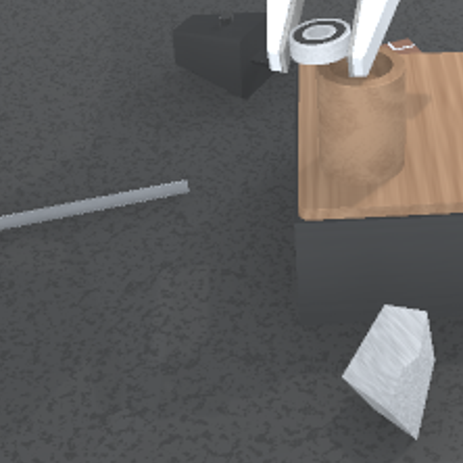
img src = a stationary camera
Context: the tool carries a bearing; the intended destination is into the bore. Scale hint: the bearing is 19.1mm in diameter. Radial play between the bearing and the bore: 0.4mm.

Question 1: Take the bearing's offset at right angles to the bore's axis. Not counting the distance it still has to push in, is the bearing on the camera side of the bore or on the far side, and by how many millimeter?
On the camera side, 3 mm.

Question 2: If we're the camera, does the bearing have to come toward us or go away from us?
away from us

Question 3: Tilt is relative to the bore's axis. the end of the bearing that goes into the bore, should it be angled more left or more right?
left

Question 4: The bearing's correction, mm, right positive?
12 mm

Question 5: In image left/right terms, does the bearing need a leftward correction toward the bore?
No
